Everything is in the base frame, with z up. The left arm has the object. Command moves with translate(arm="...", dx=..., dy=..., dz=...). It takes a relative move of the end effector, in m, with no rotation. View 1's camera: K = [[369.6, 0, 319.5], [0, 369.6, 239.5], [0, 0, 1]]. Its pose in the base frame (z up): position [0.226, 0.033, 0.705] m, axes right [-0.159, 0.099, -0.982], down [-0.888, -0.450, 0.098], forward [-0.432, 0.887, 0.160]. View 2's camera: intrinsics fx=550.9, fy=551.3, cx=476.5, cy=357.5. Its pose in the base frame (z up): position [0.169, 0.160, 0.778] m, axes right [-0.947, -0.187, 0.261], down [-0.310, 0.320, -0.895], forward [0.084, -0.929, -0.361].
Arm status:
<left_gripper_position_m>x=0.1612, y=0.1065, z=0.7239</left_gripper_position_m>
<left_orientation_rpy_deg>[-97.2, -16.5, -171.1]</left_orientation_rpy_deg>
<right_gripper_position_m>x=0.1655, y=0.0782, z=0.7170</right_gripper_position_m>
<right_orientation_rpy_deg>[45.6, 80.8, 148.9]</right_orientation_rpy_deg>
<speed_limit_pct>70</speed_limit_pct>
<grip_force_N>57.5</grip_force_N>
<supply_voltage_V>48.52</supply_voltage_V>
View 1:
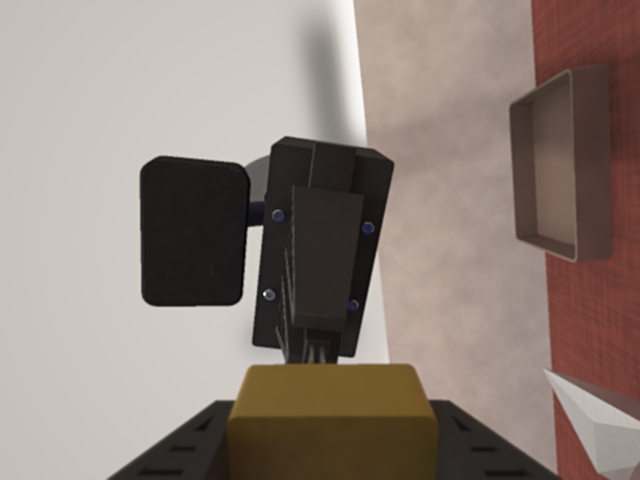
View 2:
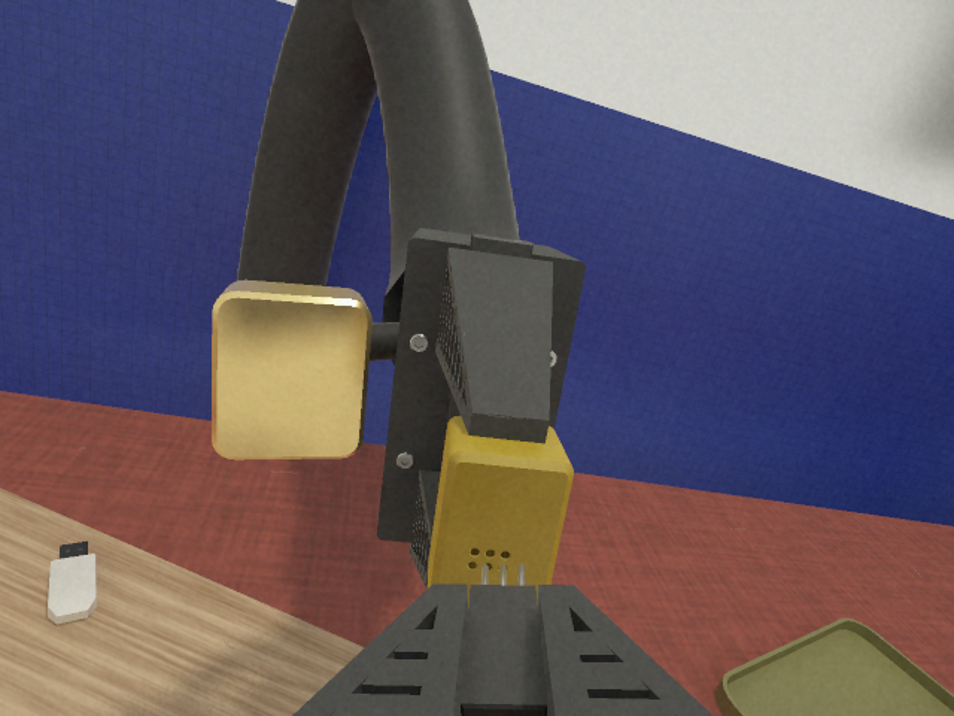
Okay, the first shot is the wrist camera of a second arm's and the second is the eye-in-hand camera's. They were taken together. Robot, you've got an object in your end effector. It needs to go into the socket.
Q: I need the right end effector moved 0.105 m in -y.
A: translate(arm="right", dx=0.0000, dy=-0.1050, dz=0.0000)
